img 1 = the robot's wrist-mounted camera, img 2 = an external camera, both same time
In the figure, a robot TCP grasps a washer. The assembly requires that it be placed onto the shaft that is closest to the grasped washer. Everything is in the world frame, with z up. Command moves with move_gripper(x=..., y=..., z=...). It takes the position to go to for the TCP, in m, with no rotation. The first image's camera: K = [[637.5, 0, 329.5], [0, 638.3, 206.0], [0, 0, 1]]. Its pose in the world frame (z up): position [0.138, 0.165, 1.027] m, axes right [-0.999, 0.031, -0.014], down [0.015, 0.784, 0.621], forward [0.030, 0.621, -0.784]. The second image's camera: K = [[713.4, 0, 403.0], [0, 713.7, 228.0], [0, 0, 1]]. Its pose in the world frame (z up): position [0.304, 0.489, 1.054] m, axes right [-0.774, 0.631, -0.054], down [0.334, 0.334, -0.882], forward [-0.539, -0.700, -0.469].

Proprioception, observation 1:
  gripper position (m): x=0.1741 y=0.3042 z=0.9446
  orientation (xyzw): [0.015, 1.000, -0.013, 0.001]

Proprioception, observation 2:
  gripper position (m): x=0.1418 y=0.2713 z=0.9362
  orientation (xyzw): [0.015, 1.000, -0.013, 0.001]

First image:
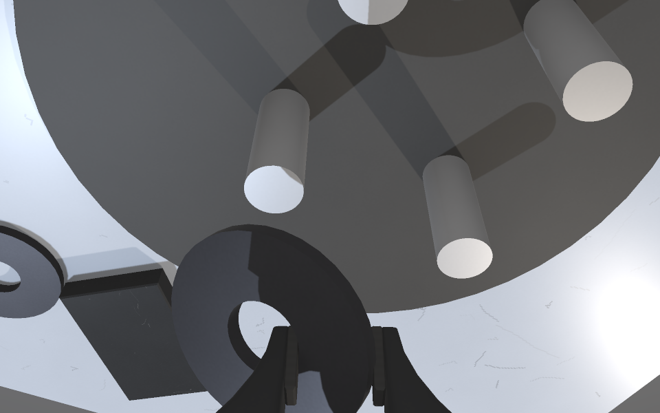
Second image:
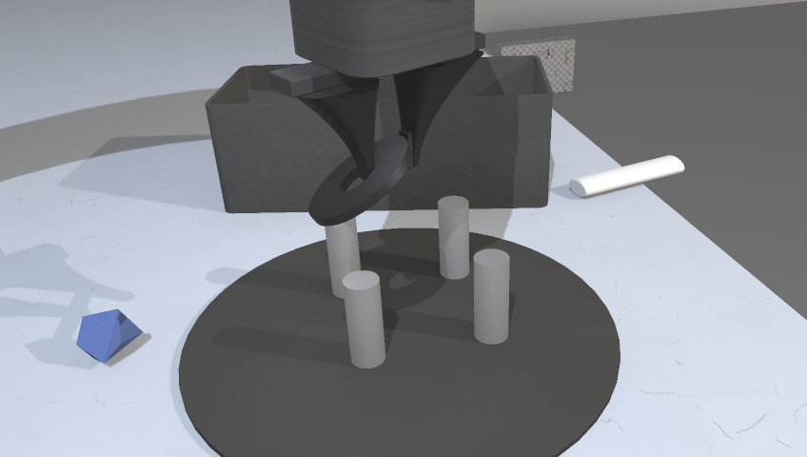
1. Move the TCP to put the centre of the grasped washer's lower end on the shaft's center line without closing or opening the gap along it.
move_gripper(x=0.1451, y=0.2679, z=0.9362)
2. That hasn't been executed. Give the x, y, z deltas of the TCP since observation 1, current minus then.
x=-0.0323 y=-0.0329 z=-0.0084
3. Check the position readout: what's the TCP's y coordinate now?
0.2713 m
